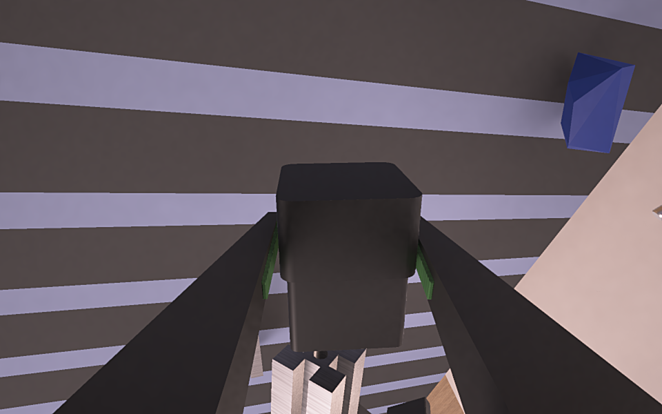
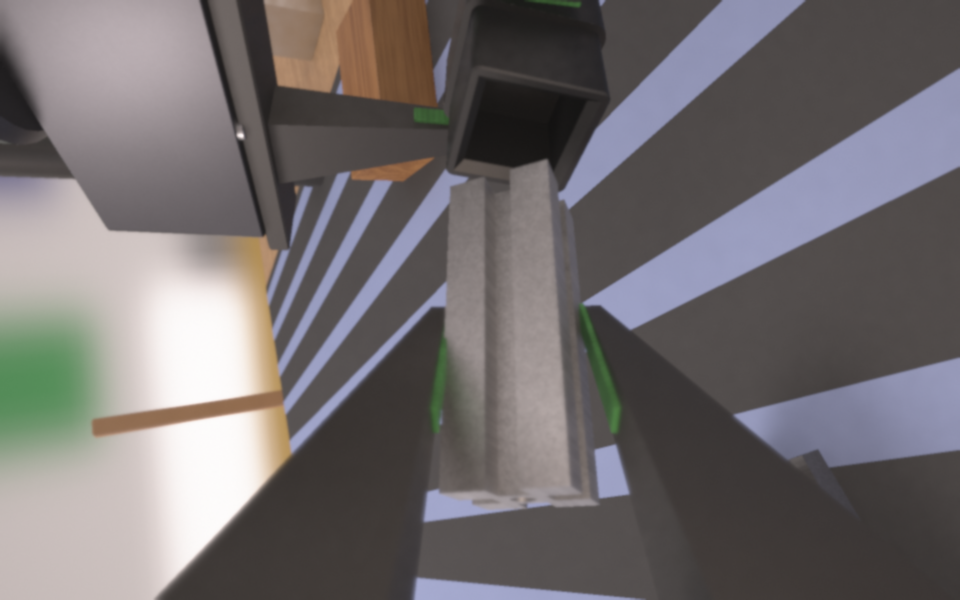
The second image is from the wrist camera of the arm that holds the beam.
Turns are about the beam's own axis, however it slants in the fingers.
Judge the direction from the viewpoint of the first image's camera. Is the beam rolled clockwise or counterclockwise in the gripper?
clockwise
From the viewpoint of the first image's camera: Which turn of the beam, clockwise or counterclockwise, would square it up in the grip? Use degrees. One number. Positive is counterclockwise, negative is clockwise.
+21
